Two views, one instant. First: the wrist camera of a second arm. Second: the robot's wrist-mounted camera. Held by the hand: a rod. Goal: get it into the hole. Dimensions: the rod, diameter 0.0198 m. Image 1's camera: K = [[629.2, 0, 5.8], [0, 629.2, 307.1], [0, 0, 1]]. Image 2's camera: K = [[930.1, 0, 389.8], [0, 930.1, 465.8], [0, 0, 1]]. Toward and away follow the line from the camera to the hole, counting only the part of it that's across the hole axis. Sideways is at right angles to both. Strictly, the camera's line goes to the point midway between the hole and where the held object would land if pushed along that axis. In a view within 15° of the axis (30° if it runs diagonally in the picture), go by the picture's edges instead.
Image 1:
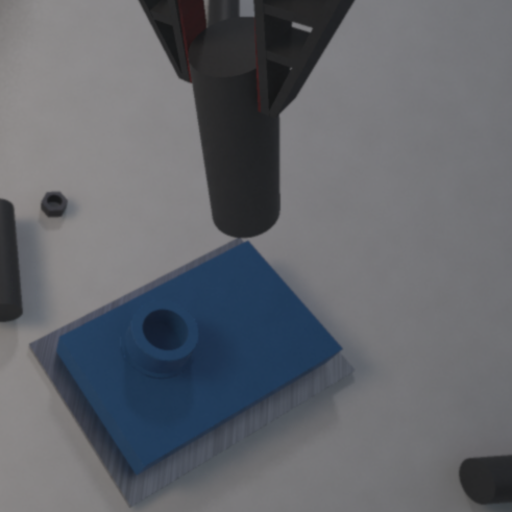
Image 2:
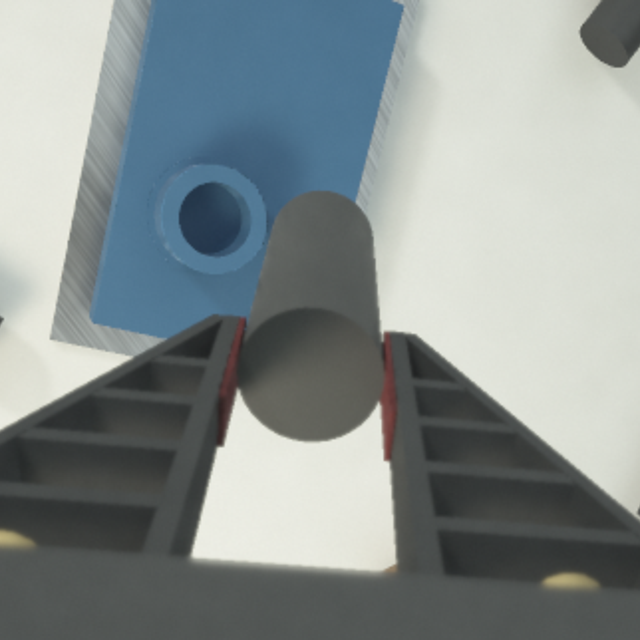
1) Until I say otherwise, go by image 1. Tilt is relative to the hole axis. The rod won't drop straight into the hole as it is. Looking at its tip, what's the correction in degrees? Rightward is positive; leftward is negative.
-20°
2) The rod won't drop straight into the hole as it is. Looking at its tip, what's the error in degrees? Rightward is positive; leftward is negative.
+20°
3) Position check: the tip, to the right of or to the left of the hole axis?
right
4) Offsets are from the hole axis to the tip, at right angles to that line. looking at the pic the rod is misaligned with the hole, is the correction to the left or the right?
to the left
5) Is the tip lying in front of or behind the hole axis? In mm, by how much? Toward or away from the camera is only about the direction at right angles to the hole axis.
2 mm in front
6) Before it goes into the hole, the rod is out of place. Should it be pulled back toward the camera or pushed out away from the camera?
Pushed out
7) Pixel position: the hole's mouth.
(165, 329)
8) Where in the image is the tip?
(245, 212)
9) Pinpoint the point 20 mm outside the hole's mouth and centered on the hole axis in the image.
(176, 308)
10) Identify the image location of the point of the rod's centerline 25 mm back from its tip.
(241, 157)
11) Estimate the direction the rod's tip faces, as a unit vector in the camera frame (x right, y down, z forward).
[0.35, 0.49, 0.80]
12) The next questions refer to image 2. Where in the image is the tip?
(322, 242)
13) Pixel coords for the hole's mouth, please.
(215, 220)
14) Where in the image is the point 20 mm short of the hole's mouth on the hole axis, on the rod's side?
(229, 223)
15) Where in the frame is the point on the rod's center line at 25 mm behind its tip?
(318, 285)
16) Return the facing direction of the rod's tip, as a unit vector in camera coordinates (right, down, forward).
[-0.04, -0.50, 0.87]
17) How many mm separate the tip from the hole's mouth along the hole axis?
91 mm
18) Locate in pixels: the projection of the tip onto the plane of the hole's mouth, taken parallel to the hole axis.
(230, 222)
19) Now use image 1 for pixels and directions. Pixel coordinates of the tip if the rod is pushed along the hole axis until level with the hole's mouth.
(172, 336)
